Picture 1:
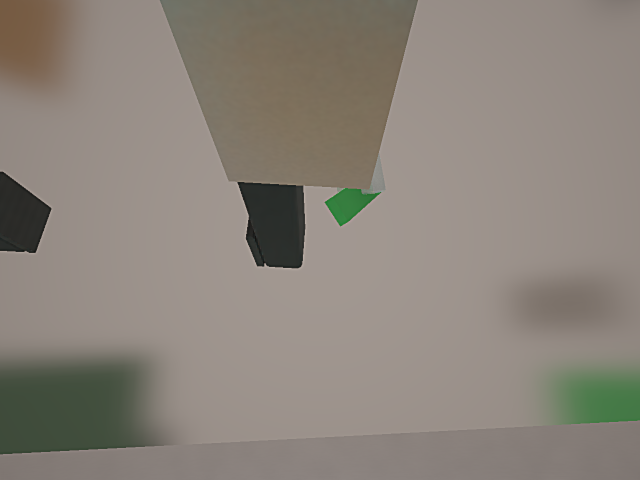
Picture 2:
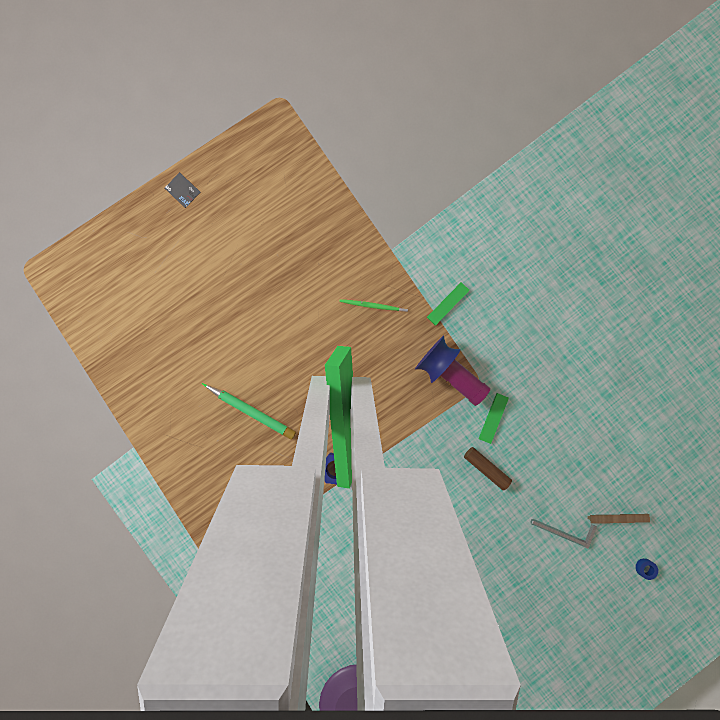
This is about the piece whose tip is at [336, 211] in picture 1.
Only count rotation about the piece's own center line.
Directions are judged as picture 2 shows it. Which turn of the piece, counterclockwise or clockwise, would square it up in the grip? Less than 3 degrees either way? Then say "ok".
Counterclockwise
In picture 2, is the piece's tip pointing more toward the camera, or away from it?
Away
